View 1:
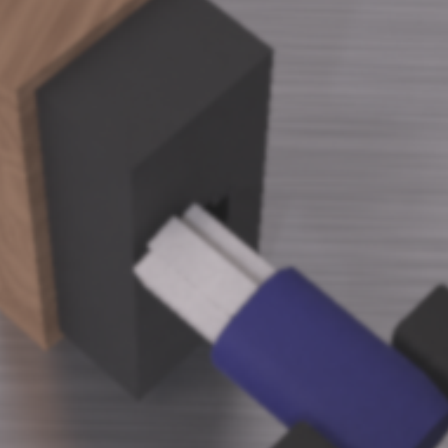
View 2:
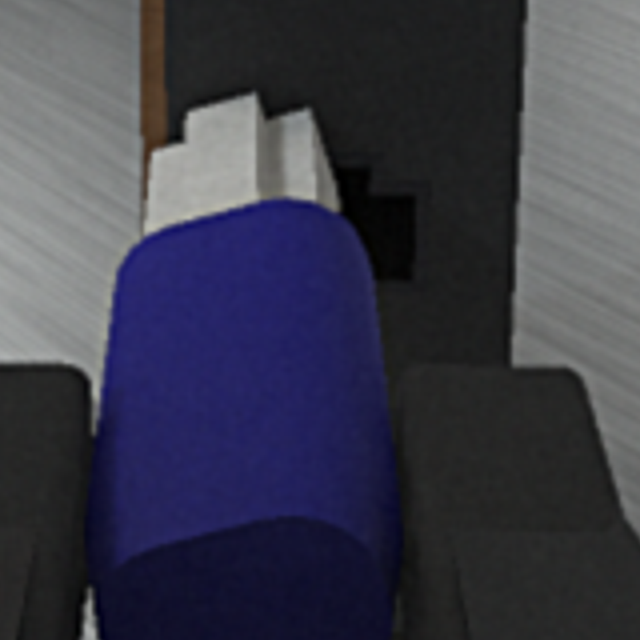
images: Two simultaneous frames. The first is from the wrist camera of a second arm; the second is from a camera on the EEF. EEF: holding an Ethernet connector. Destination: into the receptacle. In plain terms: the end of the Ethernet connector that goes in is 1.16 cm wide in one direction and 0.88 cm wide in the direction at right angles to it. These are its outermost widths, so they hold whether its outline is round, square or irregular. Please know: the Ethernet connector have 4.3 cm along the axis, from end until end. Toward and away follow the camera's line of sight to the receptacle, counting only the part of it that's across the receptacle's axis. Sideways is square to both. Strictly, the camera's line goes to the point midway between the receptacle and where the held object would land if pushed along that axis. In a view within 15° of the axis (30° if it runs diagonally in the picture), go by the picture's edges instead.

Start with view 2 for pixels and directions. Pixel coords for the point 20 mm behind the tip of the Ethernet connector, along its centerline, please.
(243, 336)
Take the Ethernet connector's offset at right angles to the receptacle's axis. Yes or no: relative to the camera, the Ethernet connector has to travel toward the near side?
No
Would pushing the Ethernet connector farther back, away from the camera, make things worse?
No
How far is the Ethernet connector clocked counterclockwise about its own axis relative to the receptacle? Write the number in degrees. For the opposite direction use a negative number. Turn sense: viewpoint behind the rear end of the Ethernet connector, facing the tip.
17
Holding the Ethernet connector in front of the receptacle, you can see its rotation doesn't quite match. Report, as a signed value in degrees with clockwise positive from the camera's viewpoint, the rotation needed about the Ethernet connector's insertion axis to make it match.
+17 degrees
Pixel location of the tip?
(244, 169)
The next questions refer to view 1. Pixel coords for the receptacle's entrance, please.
(197, 233)
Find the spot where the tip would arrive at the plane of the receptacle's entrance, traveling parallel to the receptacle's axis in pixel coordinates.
(164, 240)
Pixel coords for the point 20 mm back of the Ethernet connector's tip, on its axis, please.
(281, 338)
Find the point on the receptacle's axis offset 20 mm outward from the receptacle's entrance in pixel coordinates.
(307, 325)
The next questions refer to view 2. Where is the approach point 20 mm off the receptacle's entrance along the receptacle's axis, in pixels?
(346, 412)
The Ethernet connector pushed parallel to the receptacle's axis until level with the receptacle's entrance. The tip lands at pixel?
(244, 164)
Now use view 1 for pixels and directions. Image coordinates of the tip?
(168, 243)
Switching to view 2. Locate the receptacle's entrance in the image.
(331, 236)
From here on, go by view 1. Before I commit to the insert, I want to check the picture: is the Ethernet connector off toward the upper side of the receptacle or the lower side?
It's off toward the lower side in the picture.
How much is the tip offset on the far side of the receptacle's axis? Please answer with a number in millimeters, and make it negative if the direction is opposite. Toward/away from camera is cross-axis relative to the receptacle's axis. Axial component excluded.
-7.8
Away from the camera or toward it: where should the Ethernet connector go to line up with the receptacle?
Away from it
